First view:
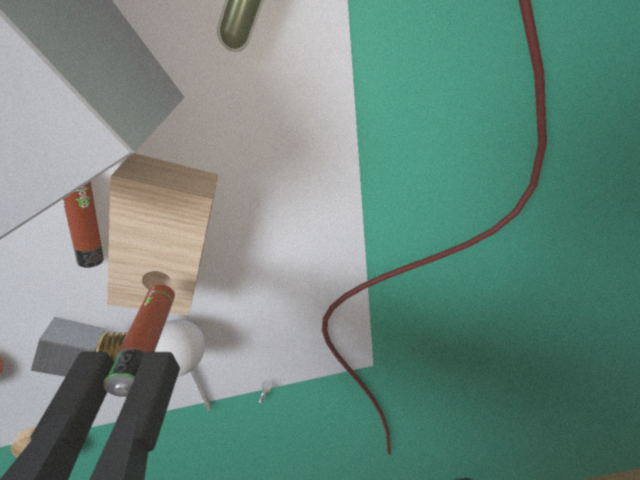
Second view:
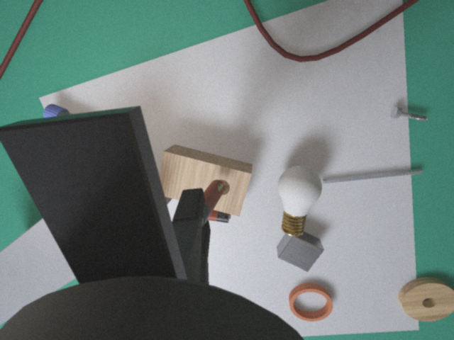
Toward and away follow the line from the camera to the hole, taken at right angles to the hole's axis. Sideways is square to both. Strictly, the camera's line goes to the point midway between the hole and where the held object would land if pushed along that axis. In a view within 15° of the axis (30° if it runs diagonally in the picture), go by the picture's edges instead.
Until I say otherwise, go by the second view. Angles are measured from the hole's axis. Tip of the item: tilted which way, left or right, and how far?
4° to the right
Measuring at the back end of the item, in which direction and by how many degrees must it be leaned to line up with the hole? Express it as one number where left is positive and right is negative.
-4°
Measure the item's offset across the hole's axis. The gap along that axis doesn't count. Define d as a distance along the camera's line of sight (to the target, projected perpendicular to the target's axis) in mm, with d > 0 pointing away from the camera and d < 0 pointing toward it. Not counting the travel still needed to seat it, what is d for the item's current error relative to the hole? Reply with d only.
-3.4
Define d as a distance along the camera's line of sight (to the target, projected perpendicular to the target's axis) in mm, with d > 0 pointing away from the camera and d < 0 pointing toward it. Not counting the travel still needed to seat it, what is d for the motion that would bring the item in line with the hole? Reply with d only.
3.4
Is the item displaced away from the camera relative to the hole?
No
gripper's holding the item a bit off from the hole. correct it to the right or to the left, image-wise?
to the right
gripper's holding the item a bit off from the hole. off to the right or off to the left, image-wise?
to the left
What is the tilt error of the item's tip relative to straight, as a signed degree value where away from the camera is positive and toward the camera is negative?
-3°
